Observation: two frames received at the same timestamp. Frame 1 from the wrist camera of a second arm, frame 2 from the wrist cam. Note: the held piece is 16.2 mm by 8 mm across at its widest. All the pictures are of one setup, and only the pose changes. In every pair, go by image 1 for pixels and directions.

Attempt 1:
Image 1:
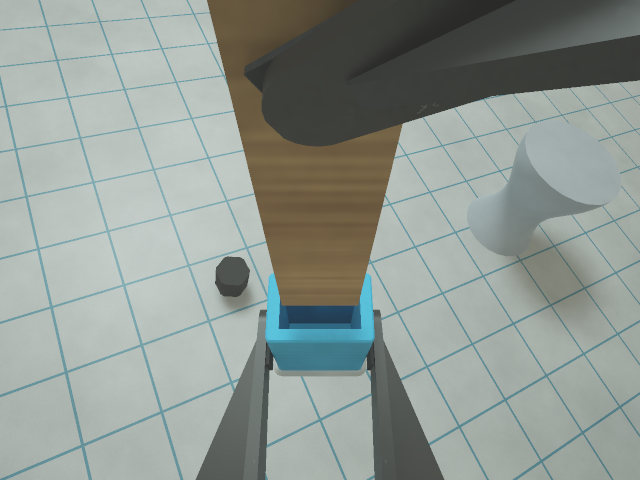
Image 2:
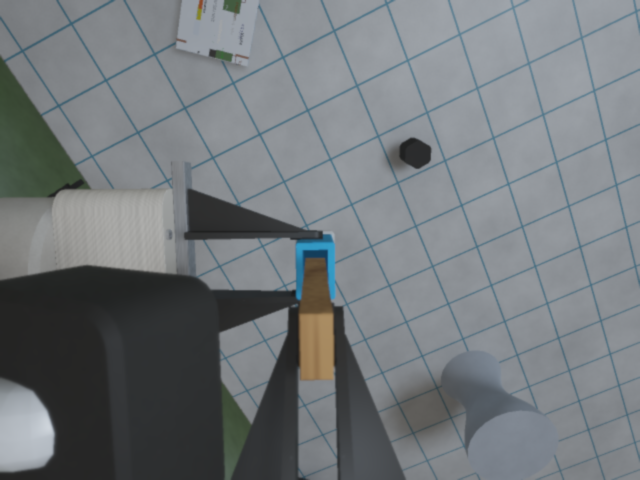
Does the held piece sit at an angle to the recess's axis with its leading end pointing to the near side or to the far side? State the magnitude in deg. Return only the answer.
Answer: 0.0°
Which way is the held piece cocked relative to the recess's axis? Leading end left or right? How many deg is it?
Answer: 0.0°

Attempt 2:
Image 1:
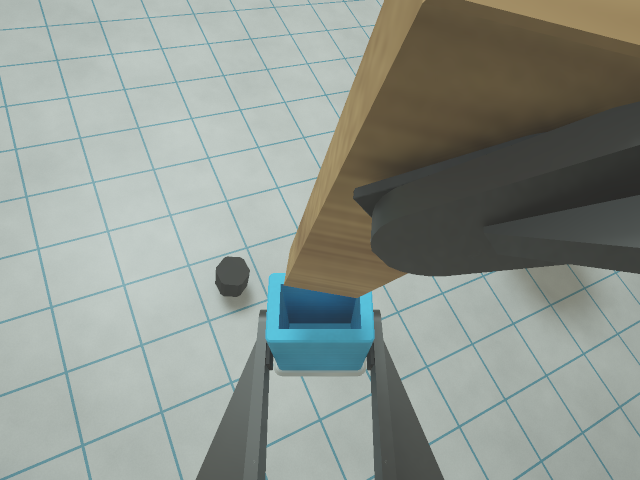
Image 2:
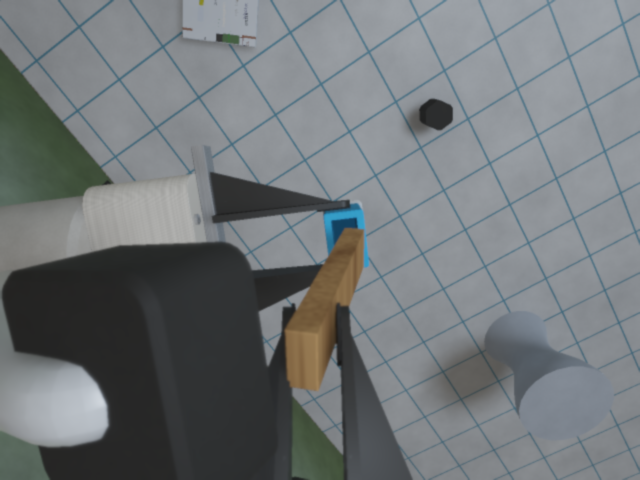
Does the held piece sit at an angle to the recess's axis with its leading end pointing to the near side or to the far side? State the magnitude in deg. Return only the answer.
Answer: 12.7° to the far side
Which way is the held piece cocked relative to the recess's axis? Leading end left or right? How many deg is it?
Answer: 8.7° left

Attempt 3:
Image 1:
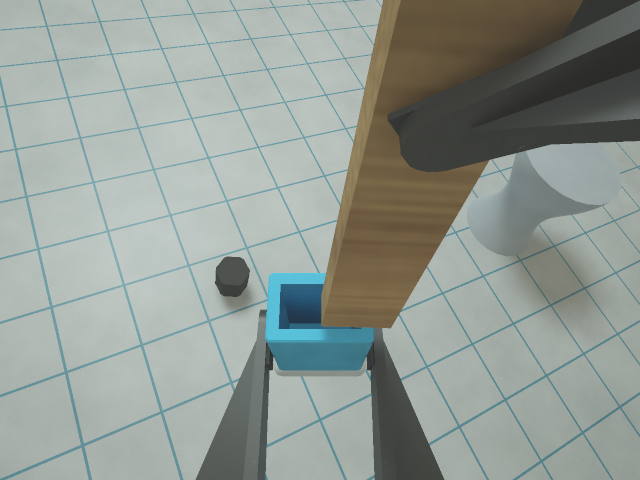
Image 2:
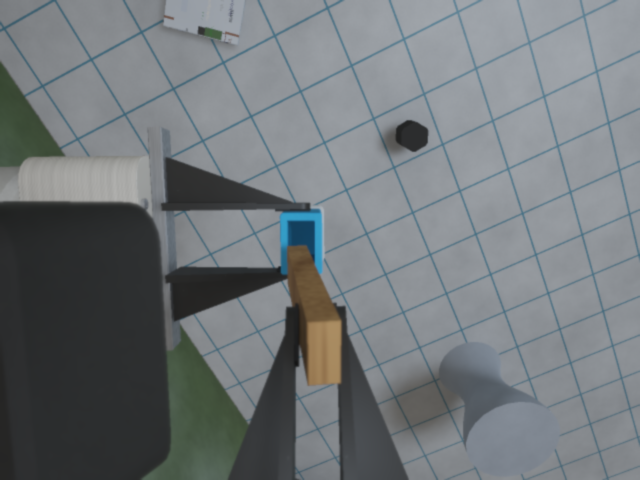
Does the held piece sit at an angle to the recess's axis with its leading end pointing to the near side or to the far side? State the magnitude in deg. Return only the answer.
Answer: 7.5° to the near side
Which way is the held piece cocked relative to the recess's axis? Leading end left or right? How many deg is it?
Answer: 4.3° left

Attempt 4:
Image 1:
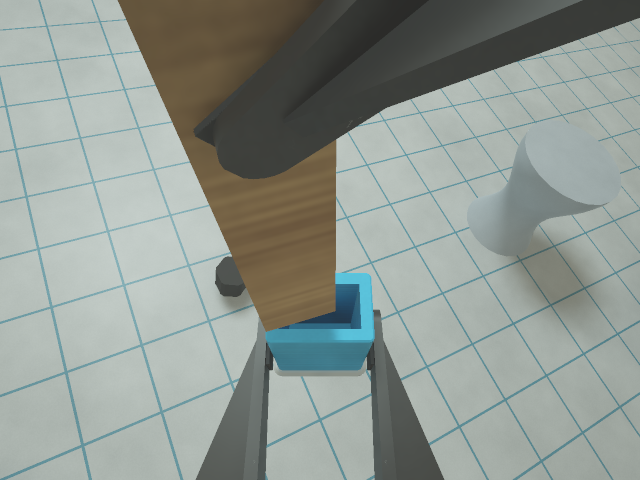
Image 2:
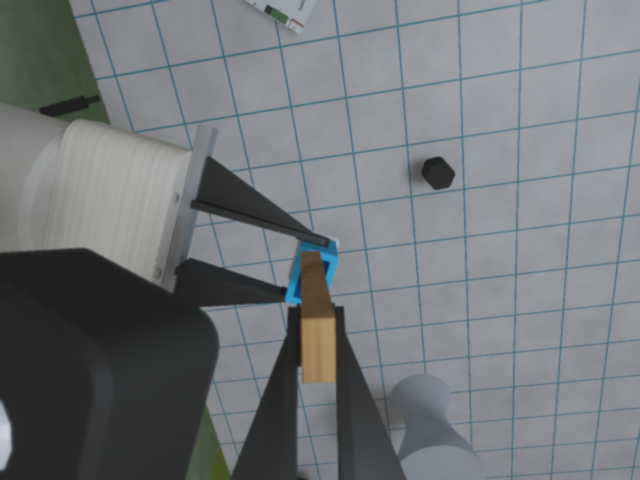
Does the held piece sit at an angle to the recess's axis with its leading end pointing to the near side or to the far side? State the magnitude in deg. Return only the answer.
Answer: 2.7° to the near side
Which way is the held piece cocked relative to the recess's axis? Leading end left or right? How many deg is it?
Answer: 1.5° right

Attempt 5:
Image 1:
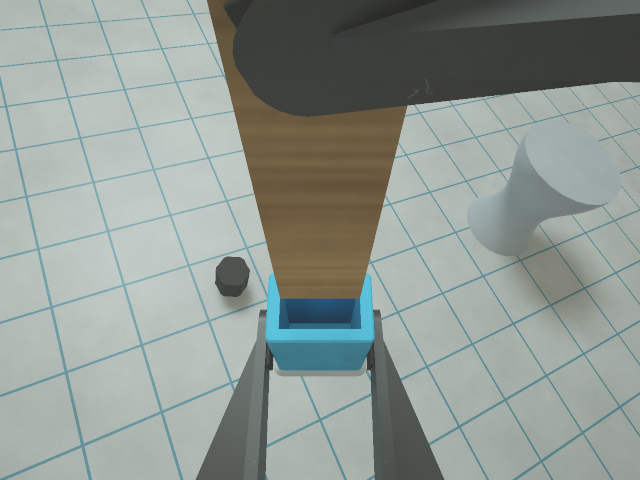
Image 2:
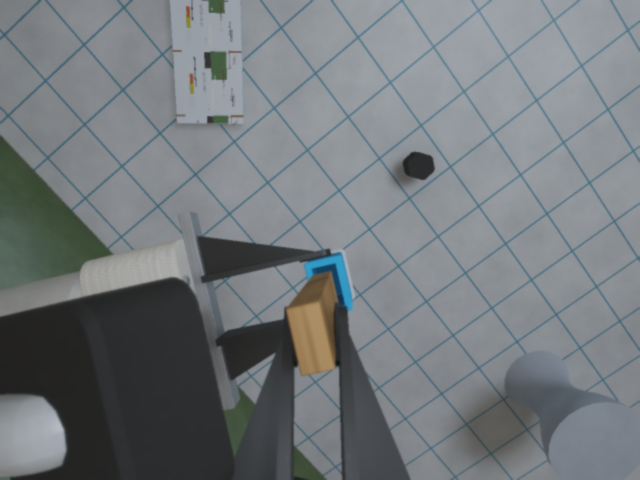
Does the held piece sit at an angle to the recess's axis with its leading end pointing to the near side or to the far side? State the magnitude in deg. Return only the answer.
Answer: 0.1° to the near side
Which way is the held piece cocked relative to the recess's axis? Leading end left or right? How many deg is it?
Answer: 0.0°
